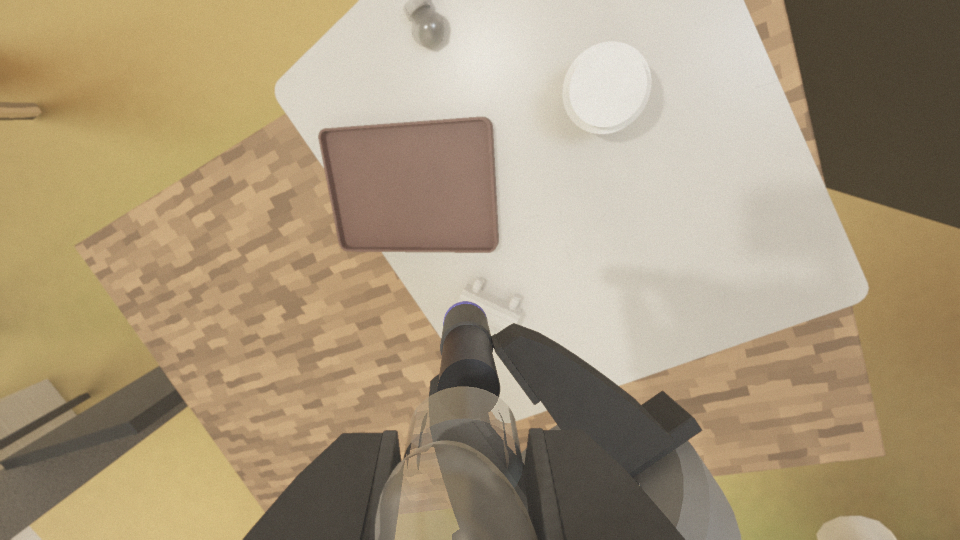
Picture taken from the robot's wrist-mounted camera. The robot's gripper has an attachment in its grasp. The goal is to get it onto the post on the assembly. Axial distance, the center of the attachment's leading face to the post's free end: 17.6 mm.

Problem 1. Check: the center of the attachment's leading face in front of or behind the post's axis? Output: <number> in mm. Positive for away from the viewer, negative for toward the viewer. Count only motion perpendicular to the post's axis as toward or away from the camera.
0
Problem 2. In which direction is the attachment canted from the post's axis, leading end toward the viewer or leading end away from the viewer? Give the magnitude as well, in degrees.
Toward, 13 deg
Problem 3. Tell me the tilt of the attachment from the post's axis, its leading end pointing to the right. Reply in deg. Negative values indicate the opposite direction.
1
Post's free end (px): (469, 389)
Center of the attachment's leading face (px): (463, 430)
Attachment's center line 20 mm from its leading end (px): (462, 533)
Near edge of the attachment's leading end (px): (461, 385)
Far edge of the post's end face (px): (470, 419)
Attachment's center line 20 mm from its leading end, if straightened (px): (464, 506)
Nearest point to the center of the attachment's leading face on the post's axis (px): (471, 428)
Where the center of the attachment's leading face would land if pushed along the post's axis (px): (462, 391)
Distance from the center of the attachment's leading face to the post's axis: 2 mm
